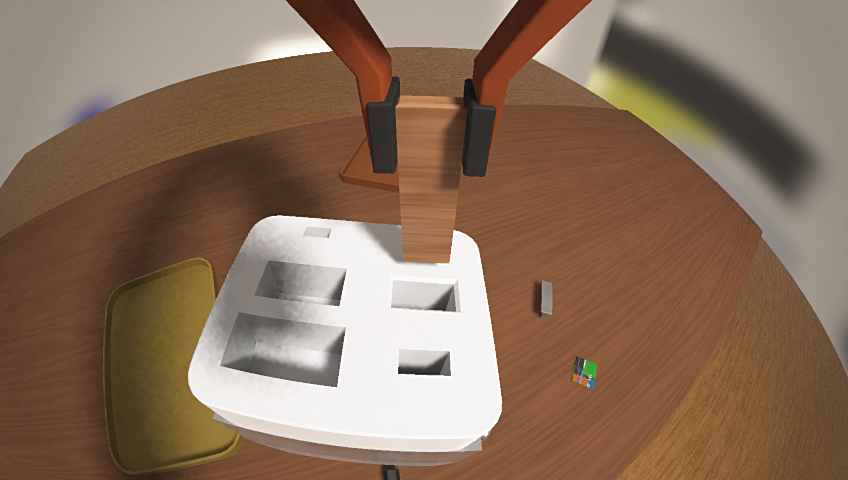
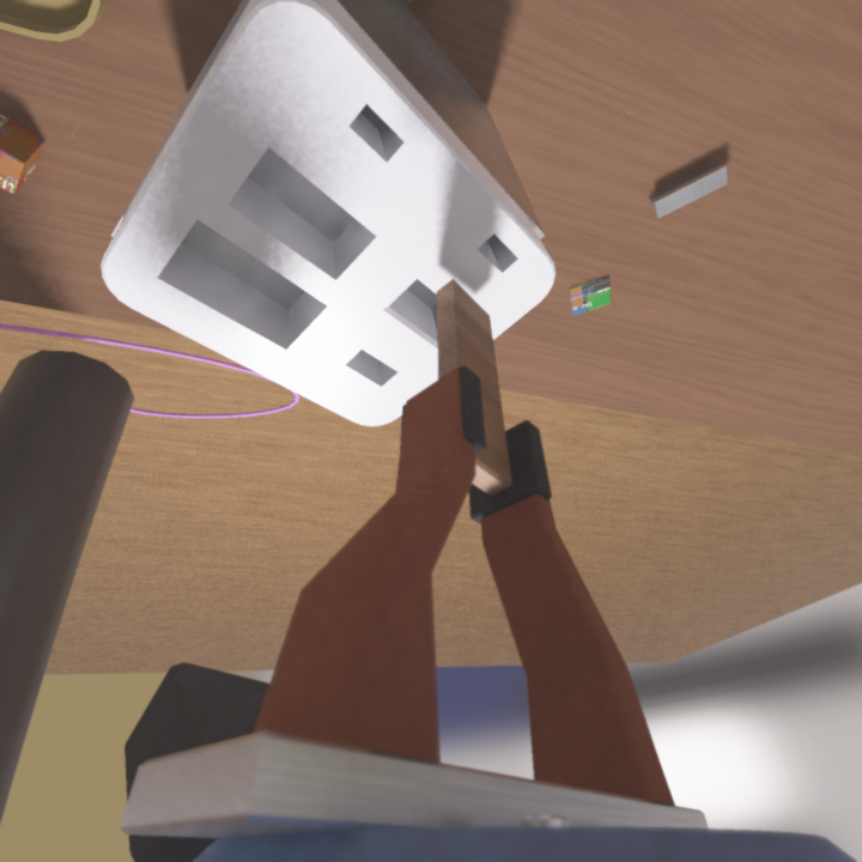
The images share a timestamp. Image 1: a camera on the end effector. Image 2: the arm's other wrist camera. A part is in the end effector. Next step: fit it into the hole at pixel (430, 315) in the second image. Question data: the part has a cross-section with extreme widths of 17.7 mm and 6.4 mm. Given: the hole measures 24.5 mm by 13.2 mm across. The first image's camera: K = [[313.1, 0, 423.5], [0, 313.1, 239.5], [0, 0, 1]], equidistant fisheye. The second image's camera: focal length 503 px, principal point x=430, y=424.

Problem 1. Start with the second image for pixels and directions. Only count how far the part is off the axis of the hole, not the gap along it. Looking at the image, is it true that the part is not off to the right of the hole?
No
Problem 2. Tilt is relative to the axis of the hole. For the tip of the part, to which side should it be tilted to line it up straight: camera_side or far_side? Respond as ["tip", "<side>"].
["tip", "camera_side"]
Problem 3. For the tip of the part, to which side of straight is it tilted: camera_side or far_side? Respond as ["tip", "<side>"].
["tip", "far_side"]
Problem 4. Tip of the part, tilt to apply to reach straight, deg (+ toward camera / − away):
2°
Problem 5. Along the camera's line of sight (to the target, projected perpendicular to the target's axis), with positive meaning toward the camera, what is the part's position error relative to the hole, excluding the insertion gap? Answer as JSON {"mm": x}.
{"mm": 6.0}
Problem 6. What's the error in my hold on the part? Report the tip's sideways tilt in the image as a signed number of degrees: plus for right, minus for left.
8°
